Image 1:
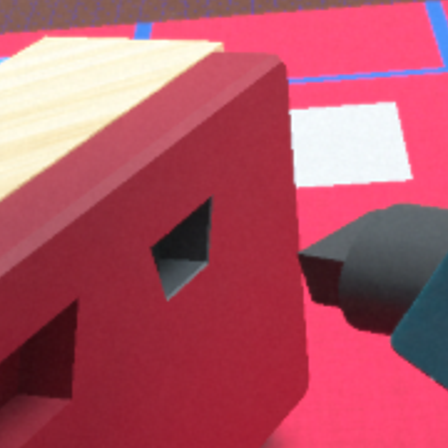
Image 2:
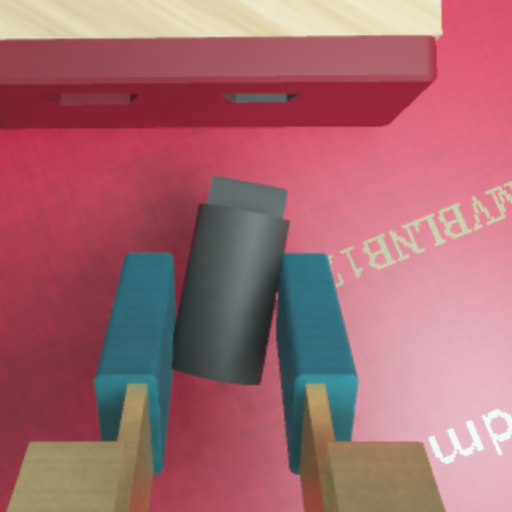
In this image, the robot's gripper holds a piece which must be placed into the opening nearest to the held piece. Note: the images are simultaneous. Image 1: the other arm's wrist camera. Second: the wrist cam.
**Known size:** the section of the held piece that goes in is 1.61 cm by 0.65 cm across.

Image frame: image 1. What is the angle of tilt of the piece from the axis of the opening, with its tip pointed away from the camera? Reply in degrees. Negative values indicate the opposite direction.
9.9
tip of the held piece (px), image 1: [335, 258]
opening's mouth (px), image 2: [261, 98]
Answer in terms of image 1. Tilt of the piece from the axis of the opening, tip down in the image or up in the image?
up
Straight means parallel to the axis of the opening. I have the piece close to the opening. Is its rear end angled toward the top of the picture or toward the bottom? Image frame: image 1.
Bottom
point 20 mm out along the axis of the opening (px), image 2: [262, 189]
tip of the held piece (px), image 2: [249, 183]
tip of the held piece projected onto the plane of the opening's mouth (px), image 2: [249, 96]
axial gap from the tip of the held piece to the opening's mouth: 19.0 mm
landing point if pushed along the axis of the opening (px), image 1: [174, 245]
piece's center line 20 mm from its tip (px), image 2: [232, 276]
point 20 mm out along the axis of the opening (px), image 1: [353, 264]
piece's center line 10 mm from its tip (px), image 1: [418, 271]
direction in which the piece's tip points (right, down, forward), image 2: [0.19, -0.98, 0.10]
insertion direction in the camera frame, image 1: [-0.89, -0.05, 0.45]
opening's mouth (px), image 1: [185, 251]
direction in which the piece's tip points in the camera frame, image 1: [-0.80, -0.11, 0.60]
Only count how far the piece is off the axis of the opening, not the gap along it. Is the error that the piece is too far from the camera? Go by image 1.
No
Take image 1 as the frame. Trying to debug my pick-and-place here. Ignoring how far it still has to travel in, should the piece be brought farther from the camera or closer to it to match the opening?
Farther
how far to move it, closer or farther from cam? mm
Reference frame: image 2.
farther, 1.7 mm
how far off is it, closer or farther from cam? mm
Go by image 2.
closer, 1.7 mm
